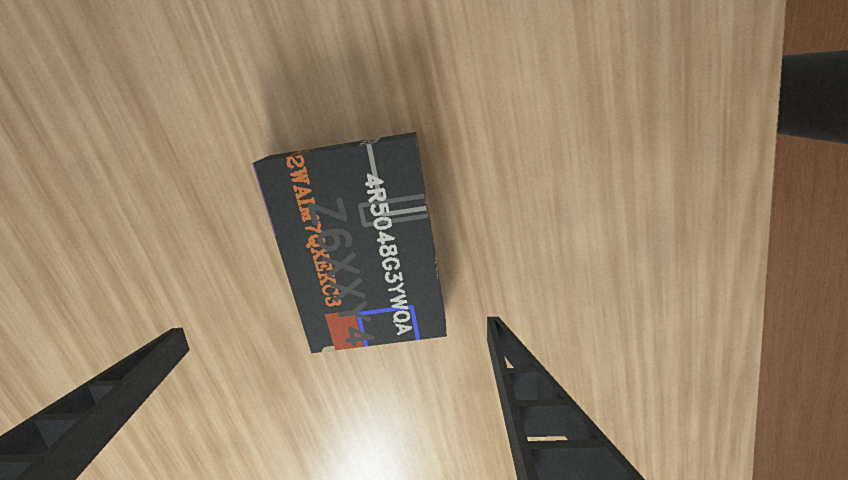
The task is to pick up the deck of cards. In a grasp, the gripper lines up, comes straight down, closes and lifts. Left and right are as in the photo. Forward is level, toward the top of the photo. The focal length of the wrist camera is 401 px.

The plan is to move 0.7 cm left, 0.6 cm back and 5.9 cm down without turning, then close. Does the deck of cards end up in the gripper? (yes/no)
no

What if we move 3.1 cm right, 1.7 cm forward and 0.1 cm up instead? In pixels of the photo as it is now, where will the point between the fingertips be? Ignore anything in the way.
(442, 281)

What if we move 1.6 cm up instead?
(320, 370)
